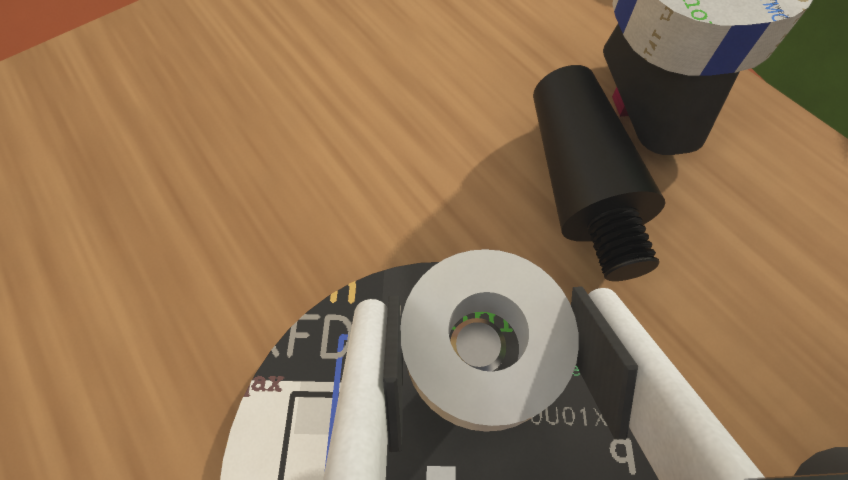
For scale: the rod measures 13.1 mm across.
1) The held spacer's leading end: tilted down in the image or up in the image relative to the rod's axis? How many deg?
0 degrees
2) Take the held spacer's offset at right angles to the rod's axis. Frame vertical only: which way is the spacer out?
Toward the bottom
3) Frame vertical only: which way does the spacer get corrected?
Toward the top
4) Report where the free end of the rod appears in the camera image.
(478, 344)
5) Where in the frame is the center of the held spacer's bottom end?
(483, 346)
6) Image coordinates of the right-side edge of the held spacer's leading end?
(562, 345)
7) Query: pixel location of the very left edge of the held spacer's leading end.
(404, 346)
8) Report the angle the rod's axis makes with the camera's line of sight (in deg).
14
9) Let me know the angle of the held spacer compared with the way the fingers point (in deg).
49
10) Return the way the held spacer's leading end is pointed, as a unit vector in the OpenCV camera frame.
[0.03, 0.46, 0.89]
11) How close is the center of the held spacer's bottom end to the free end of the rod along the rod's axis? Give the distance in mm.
Can't tell exactly from nearly end-on: roughly 0 to 8 mm. A look from the side would help.
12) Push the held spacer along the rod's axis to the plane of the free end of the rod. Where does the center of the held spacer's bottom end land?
(482, 347)
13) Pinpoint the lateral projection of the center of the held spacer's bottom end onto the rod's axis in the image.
(478, 342)
